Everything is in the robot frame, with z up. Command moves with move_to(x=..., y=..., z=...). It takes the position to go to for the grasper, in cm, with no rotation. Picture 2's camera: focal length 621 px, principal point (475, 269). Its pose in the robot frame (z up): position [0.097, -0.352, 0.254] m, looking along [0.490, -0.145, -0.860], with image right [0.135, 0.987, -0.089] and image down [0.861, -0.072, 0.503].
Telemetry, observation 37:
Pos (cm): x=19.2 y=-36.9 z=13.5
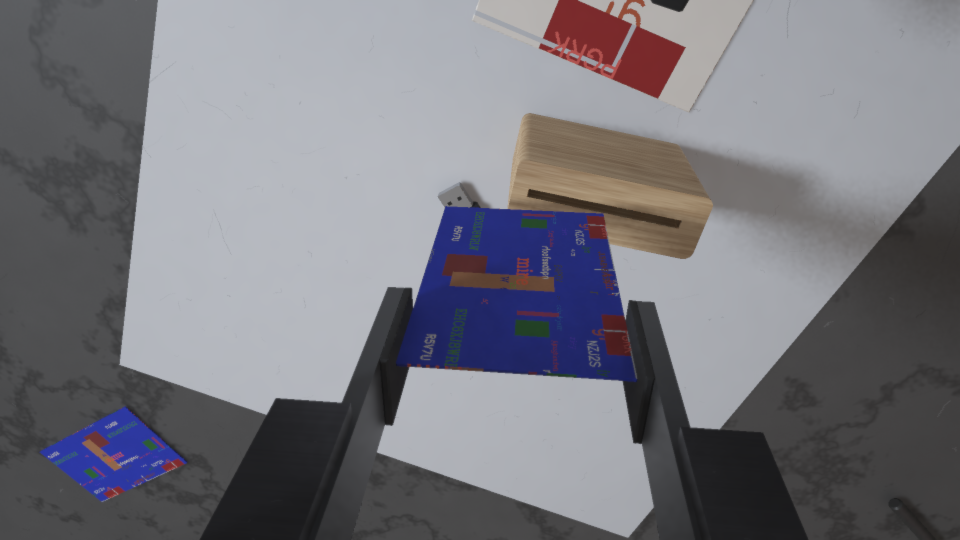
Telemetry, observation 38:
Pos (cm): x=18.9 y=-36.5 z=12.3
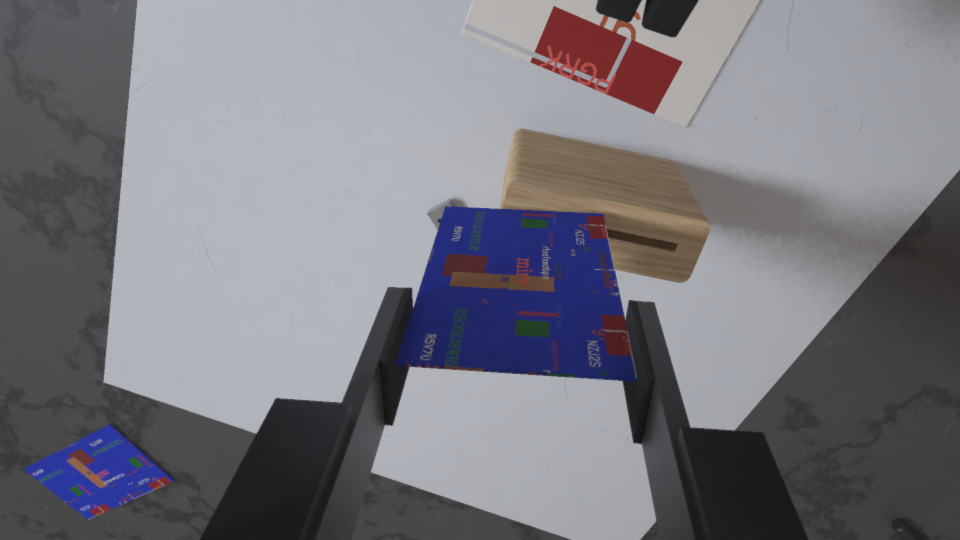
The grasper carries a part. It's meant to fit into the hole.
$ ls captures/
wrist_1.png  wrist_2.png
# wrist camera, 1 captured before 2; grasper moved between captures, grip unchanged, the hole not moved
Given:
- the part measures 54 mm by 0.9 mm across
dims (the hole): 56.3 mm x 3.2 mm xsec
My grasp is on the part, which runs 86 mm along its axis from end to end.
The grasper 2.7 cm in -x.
move_to(x=16.2, y=-36.5, z=12.3)
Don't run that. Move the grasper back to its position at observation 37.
move_to(x=19.2, y=-36.9, z=13.5)
